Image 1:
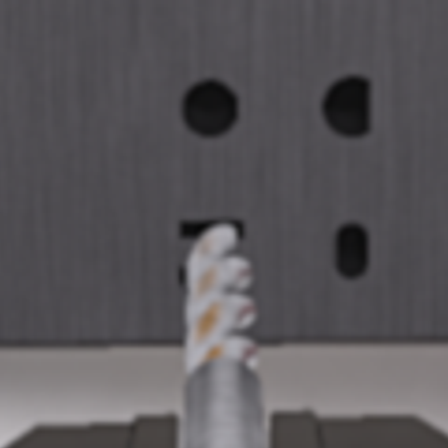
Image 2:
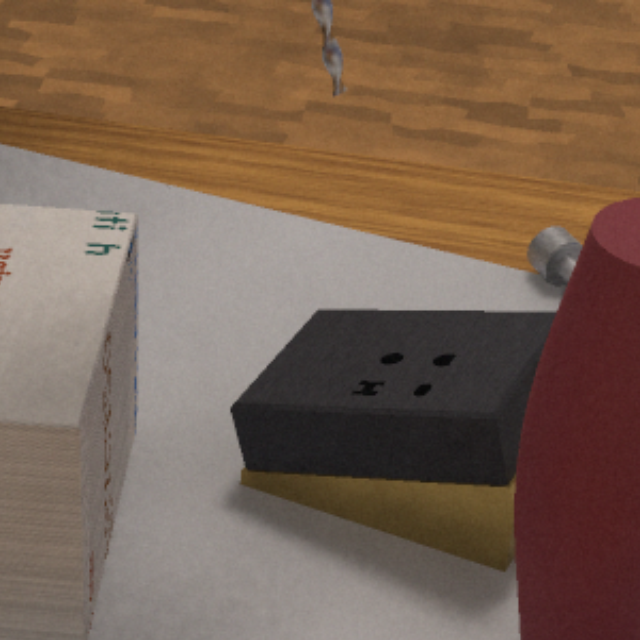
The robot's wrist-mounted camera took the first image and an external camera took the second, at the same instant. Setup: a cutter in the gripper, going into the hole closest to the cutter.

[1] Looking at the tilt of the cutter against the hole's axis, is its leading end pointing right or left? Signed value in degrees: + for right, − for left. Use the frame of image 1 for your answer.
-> -0.1
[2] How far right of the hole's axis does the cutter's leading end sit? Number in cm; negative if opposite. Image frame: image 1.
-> +0.06
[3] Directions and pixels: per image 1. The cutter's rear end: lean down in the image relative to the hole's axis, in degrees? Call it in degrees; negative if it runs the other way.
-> -0.1
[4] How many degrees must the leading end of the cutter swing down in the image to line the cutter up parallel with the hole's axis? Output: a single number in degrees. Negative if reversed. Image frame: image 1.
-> -0.1
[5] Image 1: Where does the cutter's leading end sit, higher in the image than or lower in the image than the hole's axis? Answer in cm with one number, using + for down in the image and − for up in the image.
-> 0.00
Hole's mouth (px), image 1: (210, 108)
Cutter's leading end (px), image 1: (219, 254)
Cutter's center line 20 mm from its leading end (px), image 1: (221, 321)
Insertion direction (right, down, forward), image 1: [0.02, -0.34, 0.94]
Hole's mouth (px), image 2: (391, 358)
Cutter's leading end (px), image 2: (339, 92)
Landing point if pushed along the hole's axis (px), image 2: (394, 358)
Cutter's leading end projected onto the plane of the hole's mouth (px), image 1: (216, 108)
